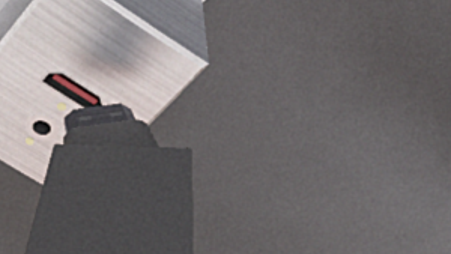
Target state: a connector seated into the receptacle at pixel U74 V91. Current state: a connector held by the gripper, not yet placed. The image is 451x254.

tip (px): (97, 114)
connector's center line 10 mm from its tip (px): (107, 140)
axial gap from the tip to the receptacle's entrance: 9.1 mm
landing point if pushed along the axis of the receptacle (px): (101, 89)
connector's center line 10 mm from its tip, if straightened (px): (93, 145)
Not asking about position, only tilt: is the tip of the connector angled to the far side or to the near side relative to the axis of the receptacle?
far side
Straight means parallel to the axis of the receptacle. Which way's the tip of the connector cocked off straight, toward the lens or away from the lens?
Away
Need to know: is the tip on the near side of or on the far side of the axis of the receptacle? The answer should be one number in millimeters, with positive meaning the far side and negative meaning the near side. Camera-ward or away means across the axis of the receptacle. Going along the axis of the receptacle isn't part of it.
-1.9
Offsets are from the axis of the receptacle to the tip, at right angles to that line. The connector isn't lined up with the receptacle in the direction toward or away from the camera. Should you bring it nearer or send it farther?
Farther
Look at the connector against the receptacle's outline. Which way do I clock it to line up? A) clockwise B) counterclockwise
A
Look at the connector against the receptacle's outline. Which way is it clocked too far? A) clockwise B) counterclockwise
B
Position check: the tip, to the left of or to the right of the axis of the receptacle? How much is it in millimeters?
right, 5.5 mm
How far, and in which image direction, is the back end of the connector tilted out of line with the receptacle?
14° to the right
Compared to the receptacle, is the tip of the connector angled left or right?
Left.
